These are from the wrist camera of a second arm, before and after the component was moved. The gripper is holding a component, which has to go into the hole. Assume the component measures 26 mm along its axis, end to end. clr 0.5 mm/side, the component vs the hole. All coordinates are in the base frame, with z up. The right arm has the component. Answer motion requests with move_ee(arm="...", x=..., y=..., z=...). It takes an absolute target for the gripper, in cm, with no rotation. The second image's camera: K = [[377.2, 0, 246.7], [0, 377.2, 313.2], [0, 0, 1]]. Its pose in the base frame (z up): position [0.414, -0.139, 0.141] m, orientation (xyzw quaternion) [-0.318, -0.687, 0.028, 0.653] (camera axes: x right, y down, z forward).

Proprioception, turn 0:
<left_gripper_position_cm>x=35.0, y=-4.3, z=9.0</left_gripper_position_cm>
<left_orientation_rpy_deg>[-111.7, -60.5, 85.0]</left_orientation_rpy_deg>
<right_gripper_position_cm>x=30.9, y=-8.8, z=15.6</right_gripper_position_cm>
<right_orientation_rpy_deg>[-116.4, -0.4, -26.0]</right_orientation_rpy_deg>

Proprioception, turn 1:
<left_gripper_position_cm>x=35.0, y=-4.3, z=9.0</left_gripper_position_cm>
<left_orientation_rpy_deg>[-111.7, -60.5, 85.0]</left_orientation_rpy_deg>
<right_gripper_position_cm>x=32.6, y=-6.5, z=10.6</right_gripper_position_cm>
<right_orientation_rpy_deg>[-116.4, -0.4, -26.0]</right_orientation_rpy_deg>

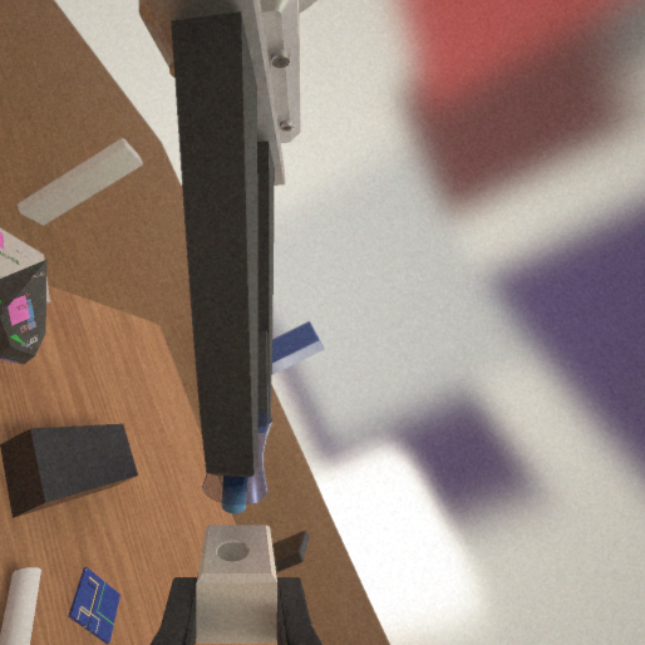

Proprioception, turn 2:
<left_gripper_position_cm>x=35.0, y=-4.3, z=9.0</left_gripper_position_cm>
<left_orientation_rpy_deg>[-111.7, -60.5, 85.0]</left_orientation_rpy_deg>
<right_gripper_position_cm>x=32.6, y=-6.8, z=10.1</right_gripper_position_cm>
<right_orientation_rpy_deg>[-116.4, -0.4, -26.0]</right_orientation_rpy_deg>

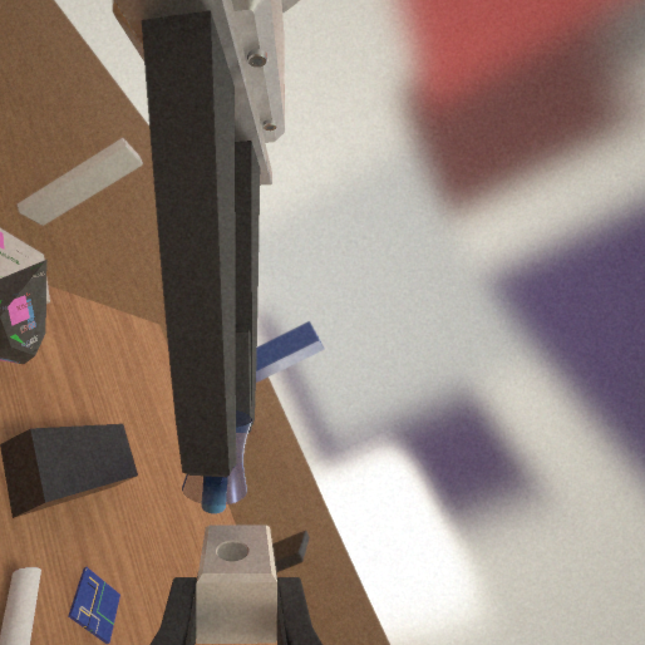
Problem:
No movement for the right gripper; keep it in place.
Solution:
move_ee(arm="right", x=32.6, y=-6.8, z=10.1)
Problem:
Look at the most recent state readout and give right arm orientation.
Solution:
[-116.4, -0.4, -26.0]
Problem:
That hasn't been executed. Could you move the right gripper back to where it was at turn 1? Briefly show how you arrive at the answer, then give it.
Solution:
Now at x=32.6, y=-6.8, z=10.1
Move by x=0.0, y=0.3, z=0.5
x: 32.6 + 0.0 = 32.6
y: -6.8 + 0.3 = -6.5
z: 10.1 + 0.5 = 10.6
=> move_ee(arm="right", x=32.6, y=-6.5, z=10.6)
